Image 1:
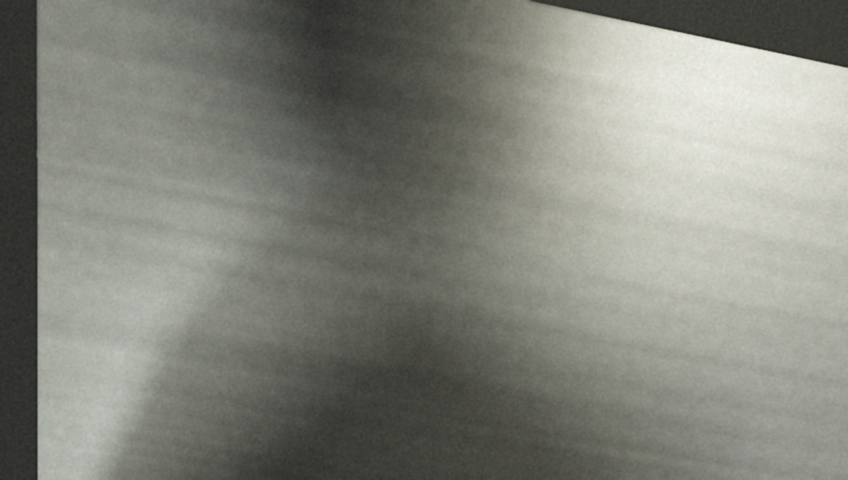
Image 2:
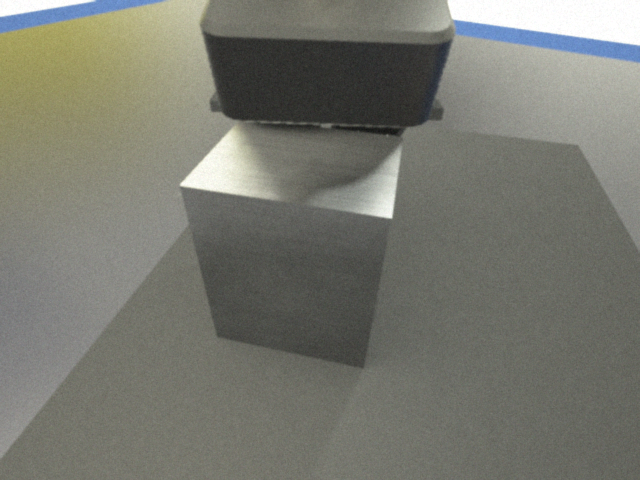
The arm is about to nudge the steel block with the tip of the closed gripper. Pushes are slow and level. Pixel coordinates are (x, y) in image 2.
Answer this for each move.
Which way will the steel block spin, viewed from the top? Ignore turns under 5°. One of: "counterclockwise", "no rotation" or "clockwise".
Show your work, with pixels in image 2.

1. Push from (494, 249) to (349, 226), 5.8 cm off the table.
Center of mass: (303, 244)
Looking along the push, its line passes 0.1 cm left of the center of mass.
That leaves almost no lever to turn it.
Answer: no rotation
